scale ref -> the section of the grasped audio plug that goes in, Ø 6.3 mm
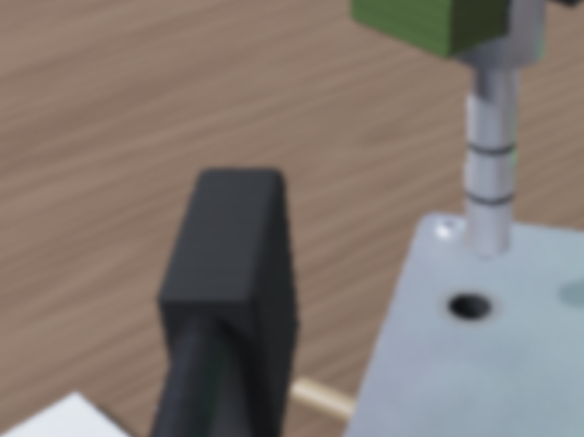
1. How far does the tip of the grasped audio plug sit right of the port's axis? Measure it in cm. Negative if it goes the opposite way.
0.20
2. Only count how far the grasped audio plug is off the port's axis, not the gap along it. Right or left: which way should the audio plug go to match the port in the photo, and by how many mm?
Left, 2.0 mm
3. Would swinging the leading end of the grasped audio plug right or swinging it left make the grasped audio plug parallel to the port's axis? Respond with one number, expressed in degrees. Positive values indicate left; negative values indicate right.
1
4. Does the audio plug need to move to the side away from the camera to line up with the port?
Yes
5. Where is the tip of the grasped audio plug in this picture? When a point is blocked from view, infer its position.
(487, 249)
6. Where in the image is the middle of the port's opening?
(469, 306)
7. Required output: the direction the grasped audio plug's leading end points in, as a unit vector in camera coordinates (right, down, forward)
[-0.02, 0.85, 0.52]
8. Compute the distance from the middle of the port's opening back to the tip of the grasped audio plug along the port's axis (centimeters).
1.18
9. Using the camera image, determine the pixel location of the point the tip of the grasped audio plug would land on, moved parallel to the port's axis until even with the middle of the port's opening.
(482, 316)
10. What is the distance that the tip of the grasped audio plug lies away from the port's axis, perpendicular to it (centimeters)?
0.28
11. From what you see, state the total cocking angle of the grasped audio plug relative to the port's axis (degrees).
2
